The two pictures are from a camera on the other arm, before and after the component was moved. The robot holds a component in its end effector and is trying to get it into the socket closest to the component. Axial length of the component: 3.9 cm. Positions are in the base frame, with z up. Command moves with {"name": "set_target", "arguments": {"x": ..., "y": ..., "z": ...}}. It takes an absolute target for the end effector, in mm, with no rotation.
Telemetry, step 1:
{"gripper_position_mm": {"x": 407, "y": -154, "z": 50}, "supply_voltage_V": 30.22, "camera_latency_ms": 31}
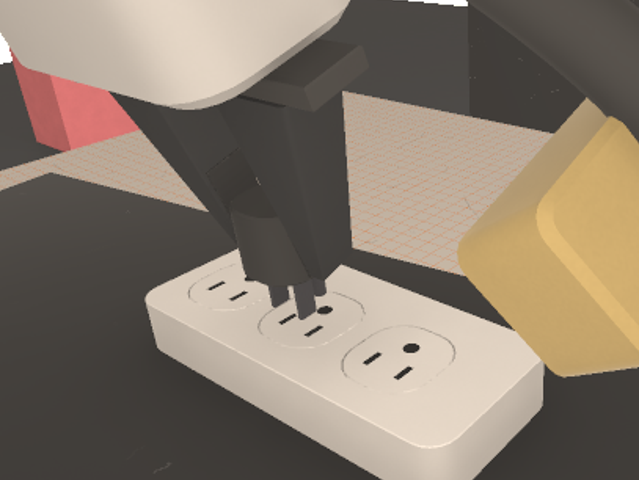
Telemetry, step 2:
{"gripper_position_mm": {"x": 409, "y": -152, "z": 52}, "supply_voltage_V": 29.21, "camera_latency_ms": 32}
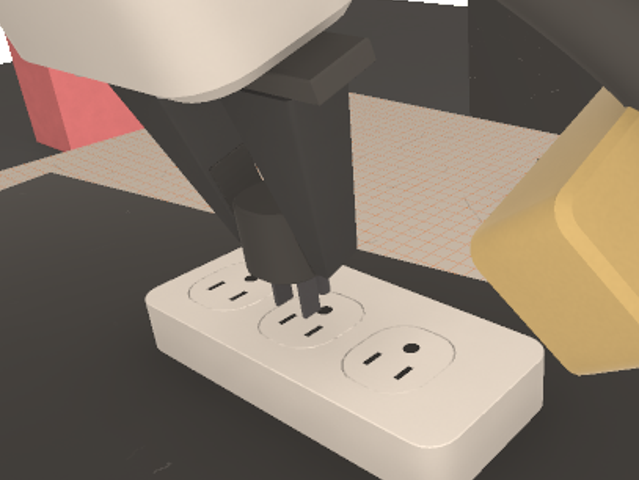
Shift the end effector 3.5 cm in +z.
{"name": "set_target", "arguments": {"x": 409, "y": -152, "z": 87}}
